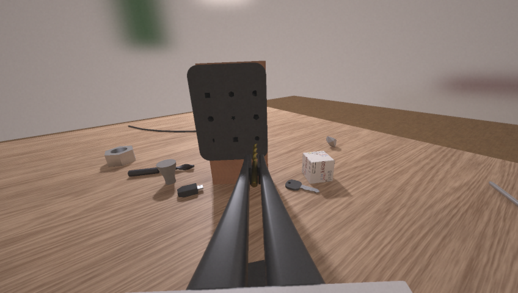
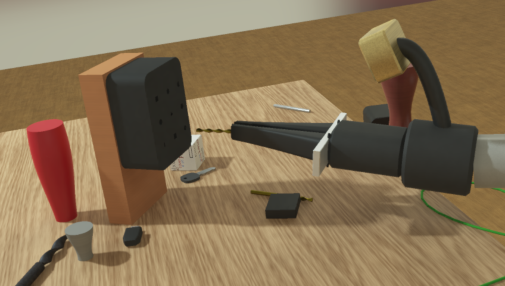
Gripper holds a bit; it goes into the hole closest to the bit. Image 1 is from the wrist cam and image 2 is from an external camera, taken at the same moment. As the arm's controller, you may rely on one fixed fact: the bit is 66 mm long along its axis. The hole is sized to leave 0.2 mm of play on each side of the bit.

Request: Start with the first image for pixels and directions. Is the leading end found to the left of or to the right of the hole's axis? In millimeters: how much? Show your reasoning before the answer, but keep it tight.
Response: Leading end at x=255, y=144, hole at x=257, y=138
Gap along the axis ≈ 12.7 mm
Pushed straight in, it lands at x=255, y=140
Its miss has a component of 1.9 px to the left
Scale that way ≈ 1.02 px/mm
Offset = 1.9 / 1.02 = 1.9 mm
Final answer: left, 1.9 mm

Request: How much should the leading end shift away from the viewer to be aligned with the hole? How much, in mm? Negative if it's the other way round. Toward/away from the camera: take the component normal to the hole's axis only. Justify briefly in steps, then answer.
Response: The first image: leading end at x=255, y=144, hole at x=257, y=138
The second image: leading end at x=196, y=130, hole at x=185, y=127
Let g be the gap along the axis, d the offset away from the first image's camera, and s the offset to the right in the first image
s ≈ -1.9 mm
In the first image it looks 5.7 mm out along the axis: 0.34 g + 0.94 d + 0.01 s = 5.7
In the second image it looks 10.7 mm out along the axis: 0.89 g + 0.16 d + 0.43 s = 10.7
Solving: g = 12.7 mm, d = 1.5 mm
Final answer: -1.5
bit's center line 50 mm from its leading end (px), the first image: x=254, y=171
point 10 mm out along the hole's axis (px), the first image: x=257, y=142
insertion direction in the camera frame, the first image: [-0.02, -0.38, 0.92]
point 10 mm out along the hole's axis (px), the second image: x=194, y=127
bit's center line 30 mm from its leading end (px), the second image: x=225, y=131
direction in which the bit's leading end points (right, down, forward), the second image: [-0.92, -0.04, 0.38]
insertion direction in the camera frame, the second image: [-0.93, -0.03, 0.37]
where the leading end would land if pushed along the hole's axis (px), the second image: x=184, y=129
